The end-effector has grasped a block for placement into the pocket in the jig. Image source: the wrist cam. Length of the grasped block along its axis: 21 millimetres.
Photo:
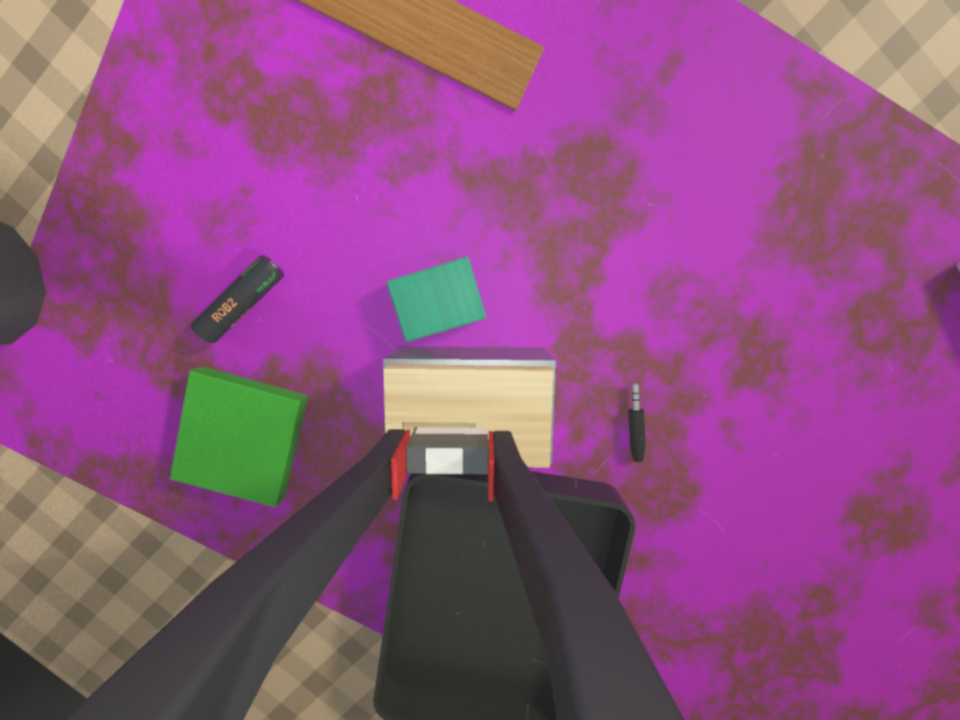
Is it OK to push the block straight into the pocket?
Not yet. Move the block 5.0 mm left and 7.1 mm to the far side. Then push it straight in.
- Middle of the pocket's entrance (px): [439, 437]
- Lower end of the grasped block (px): [451, 439]
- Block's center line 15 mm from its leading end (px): [448, 454]
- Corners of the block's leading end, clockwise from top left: [414, 426], [487, 427], [487, 451], [415, 450]
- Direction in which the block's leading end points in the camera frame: [0.00, -0.18, 0.98]
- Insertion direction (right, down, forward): [0.02, -0.17, 0.99]
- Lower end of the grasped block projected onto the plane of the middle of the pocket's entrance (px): [454, 424]
